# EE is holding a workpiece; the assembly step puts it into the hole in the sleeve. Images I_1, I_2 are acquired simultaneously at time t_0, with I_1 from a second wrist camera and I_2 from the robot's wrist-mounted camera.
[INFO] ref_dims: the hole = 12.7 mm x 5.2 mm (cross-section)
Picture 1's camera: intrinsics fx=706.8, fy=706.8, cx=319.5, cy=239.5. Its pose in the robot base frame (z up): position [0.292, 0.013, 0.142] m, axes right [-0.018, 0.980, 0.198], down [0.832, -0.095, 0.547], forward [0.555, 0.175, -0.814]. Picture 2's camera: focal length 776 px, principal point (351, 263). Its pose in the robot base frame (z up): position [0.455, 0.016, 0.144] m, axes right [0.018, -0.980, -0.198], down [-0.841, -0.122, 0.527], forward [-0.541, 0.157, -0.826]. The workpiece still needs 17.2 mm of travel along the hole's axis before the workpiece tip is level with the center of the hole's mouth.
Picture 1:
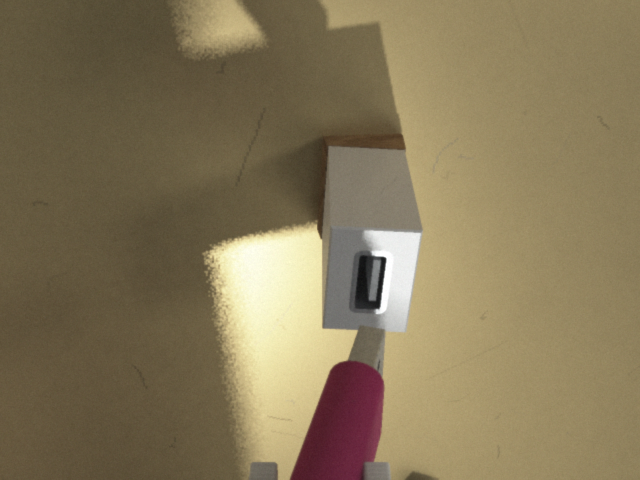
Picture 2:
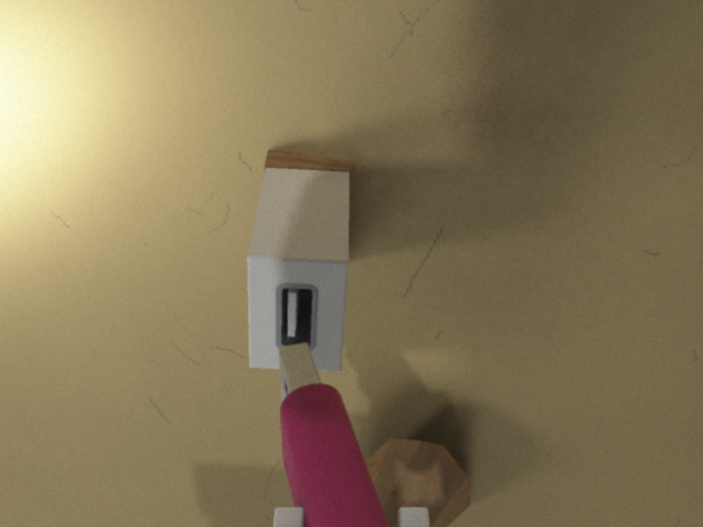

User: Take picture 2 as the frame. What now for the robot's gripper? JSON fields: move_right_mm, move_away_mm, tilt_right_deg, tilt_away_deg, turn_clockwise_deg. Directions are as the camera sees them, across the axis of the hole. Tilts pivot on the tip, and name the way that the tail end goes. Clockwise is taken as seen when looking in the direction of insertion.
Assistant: {"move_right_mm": -0.5, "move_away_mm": 2.4, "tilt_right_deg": -15, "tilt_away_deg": 1, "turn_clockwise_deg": 3}
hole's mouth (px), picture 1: (370, 283)
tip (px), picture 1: (371, 353)
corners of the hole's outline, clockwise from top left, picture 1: (359, 254), (387, 256), (380, 309), (353, 308)
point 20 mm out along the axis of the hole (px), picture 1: (377, 354)
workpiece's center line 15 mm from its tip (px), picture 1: (352, 416)
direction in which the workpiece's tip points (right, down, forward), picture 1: [0.26, -0.52, 0.82]
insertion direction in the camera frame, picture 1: [0.00, -0.55, 0.84]
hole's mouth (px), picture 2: (296, 318)
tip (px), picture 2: (294, 373)
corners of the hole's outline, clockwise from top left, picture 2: (281, 287), (312, 289), (310, 347), (281, 345)
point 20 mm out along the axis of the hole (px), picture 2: (288, 397)
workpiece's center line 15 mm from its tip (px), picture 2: (315, 444)
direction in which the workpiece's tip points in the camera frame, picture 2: [-0.26, -0.54, 0.80]
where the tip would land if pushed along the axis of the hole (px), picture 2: (300, 307)
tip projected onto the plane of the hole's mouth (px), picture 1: (365, 292)
